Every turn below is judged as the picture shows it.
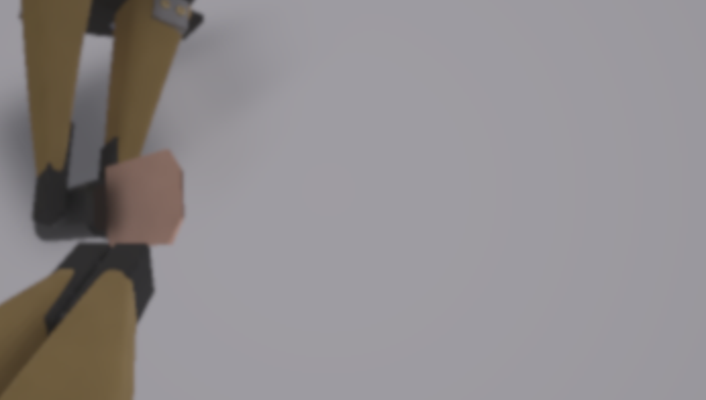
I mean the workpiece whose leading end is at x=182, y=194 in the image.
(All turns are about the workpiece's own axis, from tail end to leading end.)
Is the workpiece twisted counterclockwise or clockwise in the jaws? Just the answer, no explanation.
counterclockwise
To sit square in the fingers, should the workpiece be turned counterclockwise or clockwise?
clockwise
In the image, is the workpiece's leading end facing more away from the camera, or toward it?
toward
